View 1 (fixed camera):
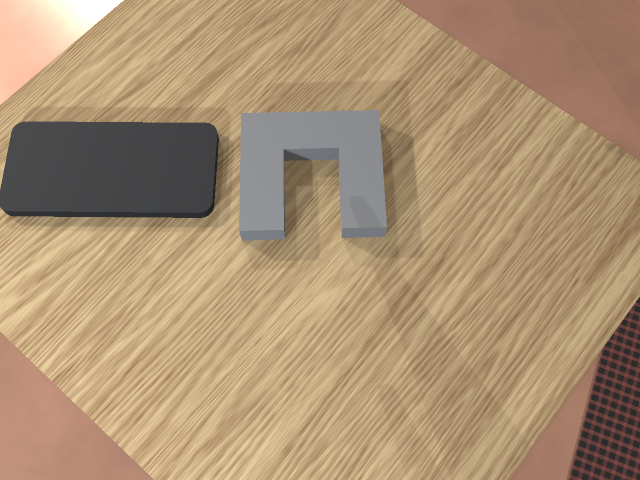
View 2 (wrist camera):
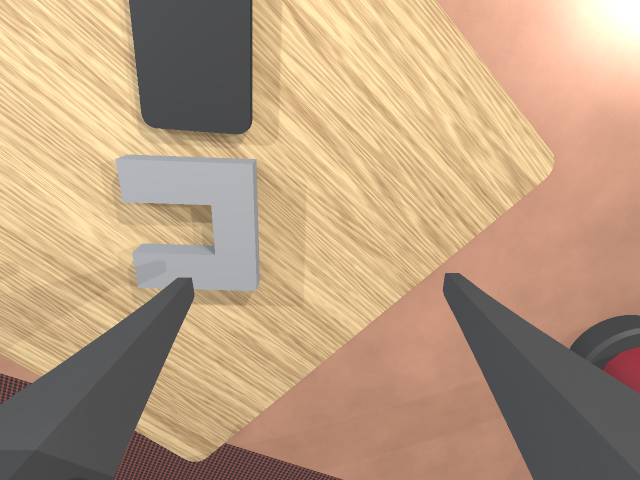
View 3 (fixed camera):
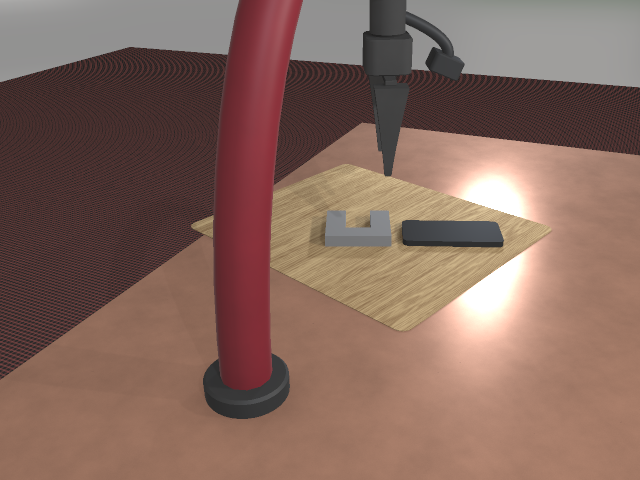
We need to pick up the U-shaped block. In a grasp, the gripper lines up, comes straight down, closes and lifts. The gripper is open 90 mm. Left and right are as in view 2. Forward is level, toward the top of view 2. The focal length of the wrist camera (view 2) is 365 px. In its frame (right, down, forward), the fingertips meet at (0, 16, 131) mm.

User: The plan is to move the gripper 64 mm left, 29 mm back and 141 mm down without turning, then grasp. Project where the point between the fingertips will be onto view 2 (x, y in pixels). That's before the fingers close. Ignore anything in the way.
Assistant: (231, 223)

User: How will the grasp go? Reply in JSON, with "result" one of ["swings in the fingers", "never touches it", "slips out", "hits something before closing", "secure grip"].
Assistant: {"result": "secure grip"}

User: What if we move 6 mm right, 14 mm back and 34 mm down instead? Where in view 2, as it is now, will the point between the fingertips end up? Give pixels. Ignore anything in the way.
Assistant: (332, 273)

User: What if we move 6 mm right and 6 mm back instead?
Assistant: (335, 297)

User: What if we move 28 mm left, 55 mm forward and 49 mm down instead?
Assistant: (251, 113)

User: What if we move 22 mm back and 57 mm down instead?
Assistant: (317, 265)
